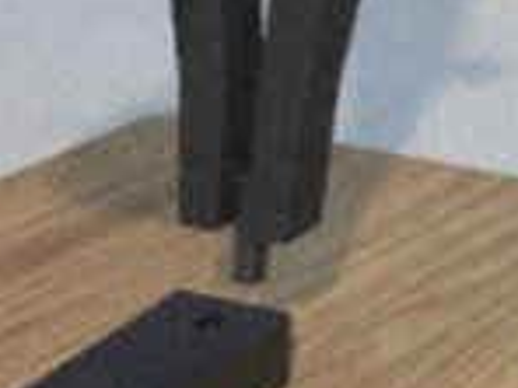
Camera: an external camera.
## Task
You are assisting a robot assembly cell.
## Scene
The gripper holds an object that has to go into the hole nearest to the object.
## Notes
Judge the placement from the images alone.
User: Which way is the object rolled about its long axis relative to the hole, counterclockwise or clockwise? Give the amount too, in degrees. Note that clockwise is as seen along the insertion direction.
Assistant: Unclear from this view: probably between 39 degrees clockwise and 7 degrees counterclockwise. I'd look again from closer, or from another side.

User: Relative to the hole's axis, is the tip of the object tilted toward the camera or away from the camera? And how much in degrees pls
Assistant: Toward, 17 degrees

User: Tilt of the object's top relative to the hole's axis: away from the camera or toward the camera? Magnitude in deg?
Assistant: Away, 17 degrees

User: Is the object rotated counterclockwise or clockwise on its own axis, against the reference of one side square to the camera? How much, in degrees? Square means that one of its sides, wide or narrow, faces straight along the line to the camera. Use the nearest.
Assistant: Can't tell exactly from this view: probably between 58 degrees clockwise and 12 degrees clockwise. I'd look again from closer, or from another side.

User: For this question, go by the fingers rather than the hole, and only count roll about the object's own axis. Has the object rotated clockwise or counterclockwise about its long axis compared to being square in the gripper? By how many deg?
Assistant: Unclear from this view: somewhere between 8 degrees clockwise and 37 degrees counterclockwise. A closer look or another angle would help.

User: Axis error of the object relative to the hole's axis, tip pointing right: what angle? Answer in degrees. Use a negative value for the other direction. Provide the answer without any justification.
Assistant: -4

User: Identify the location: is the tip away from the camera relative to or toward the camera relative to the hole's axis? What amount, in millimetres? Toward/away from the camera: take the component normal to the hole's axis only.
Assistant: Away, 1 mm

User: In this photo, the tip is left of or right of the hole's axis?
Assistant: Right

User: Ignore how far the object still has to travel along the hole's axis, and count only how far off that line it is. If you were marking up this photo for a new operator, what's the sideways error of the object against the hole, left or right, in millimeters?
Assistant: Right, 7 mm
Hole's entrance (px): [210, 321]
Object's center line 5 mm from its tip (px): [250, 257]
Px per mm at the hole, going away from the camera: 1.9
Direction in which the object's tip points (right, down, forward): [-0.10, 0.99, 0.06]
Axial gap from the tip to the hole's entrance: 8 mm
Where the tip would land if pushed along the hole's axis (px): [246, 321]
